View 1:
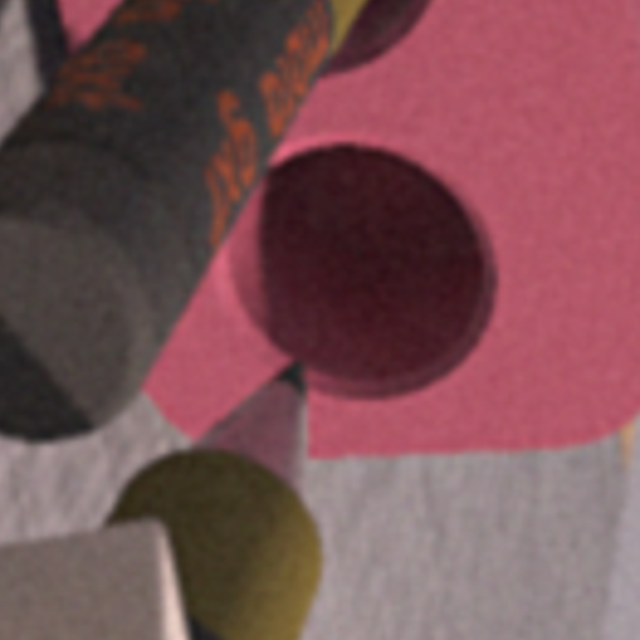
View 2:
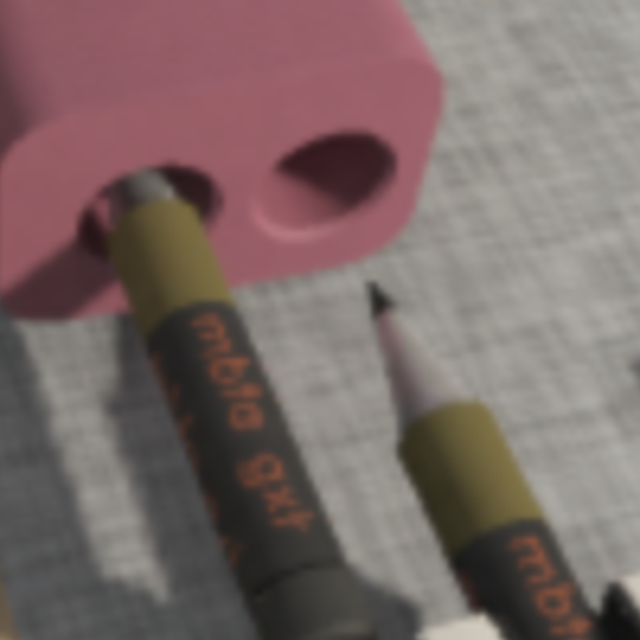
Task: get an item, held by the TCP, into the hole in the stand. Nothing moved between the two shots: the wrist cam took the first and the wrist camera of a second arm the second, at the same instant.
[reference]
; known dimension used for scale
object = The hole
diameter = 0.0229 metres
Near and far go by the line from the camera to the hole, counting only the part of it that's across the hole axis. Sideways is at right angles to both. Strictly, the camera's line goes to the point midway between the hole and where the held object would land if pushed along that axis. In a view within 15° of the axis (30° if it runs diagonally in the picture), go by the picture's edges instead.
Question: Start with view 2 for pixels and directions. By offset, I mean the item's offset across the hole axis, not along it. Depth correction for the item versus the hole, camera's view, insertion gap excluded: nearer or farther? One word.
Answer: nearer
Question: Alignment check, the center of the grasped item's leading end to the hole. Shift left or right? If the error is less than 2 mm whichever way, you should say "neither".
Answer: neither
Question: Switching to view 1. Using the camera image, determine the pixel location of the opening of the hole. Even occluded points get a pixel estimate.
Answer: x=351, y=269
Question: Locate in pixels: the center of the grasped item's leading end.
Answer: x=296, y=369
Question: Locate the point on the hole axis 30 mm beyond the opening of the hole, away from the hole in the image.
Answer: x=284, y=420
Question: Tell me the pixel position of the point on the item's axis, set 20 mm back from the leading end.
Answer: x=244, y=483
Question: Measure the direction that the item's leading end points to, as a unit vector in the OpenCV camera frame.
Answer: [0.31, -0.30, 0.90]
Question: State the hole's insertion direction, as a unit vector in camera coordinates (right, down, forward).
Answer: [0.31, -0.30, 0.90]
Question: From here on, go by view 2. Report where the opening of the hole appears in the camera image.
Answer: x=325, y=187
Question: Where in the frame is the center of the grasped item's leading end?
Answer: x=370, y=283
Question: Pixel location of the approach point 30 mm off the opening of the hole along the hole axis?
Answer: x=393, y=326
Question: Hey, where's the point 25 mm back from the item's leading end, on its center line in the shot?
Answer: x=431, y=407
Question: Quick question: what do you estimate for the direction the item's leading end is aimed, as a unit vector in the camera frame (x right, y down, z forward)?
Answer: [-0.30, -0.78, 0.55]
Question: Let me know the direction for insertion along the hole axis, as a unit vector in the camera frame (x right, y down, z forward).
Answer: [-0.30, -0.78, 0.55]
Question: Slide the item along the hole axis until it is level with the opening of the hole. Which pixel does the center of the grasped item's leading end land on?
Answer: x=324, y=191
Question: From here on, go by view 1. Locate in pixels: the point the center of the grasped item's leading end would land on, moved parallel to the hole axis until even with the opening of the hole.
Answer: x=341, y=270
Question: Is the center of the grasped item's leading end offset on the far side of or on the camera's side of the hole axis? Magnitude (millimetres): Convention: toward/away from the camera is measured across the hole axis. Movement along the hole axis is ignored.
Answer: 0.5 mm to the far side
